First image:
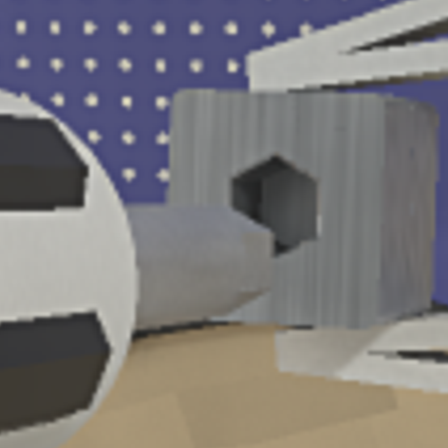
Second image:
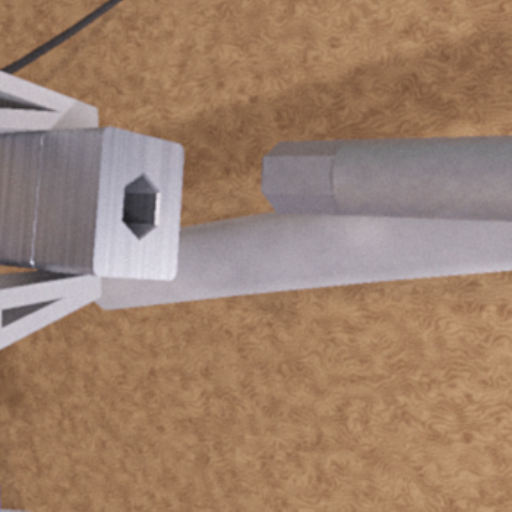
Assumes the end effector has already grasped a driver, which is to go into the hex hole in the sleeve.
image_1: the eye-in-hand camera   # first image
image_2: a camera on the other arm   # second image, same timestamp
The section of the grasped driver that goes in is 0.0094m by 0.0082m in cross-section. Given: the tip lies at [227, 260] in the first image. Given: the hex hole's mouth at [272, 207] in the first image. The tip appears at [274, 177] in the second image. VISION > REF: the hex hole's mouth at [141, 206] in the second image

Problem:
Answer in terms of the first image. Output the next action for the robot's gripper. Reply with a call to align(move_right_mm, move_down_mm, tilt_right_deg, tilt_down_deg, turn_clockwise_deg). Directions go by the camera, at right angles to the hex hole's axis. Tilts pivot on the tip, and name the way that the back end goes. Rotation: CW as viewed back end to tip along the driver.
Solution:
align(-2.5, -4.3, 1, 0, 2)

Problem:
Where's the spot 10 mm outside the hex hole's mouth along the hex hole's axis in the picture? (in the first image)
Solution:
[242, 208]

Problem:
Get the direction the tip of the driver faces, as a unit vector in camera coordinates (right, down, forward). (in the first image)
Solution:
[0.46, 0.00, 0.89]

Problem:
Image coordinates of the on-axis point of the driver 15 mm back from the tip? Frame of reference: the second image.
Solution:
[390, 177]

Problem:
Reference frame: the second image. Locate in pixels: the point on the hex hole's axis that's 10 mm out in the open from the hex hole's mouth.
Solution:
[196, 208]

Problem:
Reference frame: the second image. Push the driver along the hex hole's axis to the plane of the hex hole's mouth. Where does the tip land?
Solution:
[132, 177]

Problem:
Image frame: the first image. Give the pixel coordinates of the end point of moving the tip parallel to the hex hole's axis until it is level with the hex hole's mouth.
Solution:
[298, 253]

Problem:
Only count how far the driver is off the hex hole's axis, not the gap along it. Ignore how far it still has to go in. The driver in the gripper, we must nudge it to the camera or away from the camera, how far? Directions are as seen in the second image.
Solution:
Away from the camera, 2.2 mm.

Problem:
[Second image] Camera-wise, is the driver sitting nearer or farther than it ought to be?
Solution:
nearer
